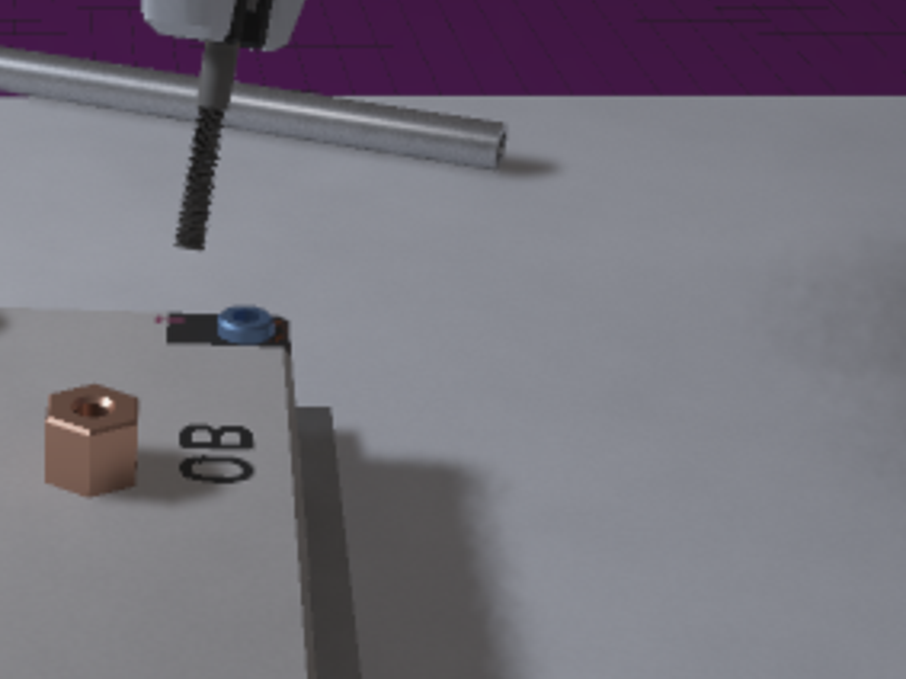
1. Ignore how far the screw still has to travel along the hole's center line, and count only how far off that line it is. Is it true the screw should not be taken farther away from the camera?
No

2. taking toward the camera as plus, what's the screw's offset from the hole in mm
+18.7 mm

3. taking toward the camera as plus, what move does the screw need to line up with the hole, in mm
-18.7 mm

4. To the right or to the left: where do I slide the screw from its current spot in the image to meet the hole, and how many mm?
To the left, 8.6 mm

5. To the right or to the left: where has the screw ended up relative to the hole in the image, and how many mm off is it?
To the right, 8.6 mm

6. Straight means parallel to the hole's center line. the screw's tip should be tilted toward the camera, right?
no

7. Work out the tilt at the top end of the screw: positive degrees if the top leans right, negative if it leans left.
+7°

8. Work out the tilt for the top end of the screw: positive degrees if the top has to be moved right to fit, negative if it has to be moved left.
-7°

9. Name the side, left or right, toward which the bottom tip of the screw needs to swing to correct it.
right
